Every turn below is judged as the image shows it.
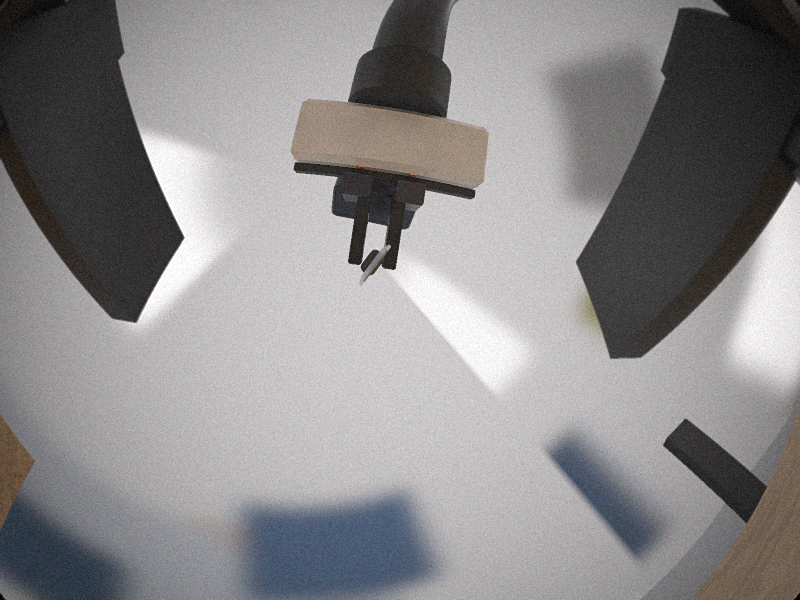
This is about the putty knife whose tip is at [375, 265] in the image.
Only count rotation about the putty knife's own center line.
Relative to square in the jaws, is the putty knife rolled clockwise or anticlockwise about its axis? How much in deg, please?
clockwise, 28.6°
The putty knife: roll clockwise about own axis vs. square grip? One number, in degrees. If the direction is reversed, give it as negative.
+28.6
